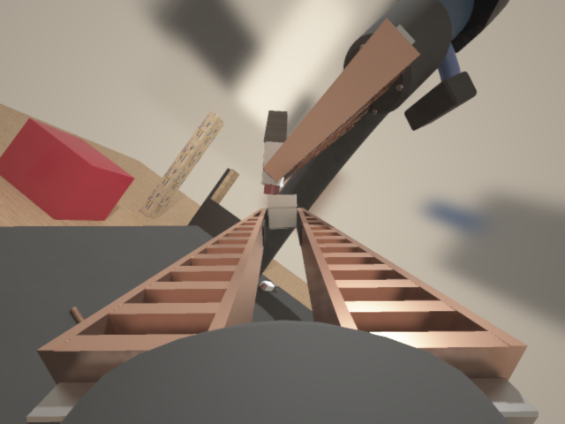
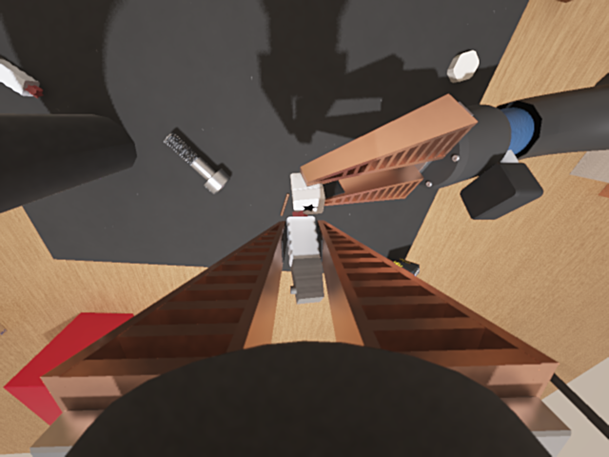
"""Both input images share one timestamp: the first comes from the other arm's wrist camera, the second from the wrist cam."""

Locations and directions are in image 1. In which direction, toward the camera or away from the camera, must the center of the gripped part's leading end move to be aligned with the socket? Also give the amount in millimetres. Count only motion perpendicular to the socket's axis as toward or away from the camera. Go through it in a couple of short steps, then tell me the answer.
Image 1: tip at (271, 194), socket at (281, 195)
Image 2: tip at (298, 214), socket at (309, 207)
Let g be the gap along the axis, d the offset away from image 1's camera, and s the offset to the right in image 1
s ≈ -8.1 mm
In image 1 it looks 0.7 mm out along the axis: 1.0 g - 0.03 d = 0.7
In image 2 it looks -8.8 mm across the axis (right is positive): -0.99 d + 0.15 s = -8.8
Solving: g = 0.9 mm, d = 7.7 mm
=> toward, 7.7 mm
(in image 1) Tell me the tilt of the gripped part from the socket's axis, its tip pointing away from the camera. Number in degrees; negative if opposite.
0
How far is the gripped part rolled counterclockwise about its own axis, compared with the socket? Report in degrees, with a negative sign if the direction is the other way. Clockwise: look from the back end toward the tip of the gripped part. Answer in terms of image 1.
-8
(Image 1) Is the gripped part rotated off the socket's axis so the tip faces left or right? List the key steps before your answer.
Tip at (271, 194)
50 mm back along its center line: (277, 135)
If it were straight, that would be at (269, 134)
The difference has a component of 7.3 px right
At about 1.2 px/mm, that's 7.3 / 1.2 = 6.1 mm
Its back end leans asin(6.1 / 50) = 7° that way, so its tip points left
=> left
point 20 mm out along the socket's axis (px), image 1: (280, 170)
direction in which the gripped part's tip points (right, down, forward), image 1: [-0.10, 0.99, 0.05]
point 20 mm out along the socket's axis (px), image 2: (312, 231)
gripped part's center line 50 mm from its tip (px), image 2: (306, 275)
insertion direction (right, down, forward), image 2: [-0.12, -0.91, 0.40]
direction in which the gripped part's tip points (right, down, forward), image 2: [-0.12, -0.85, 0.51]
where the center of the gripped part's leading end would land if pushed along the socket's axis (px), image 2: (298, 213)
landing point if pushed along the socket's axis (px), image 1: (271, 195)
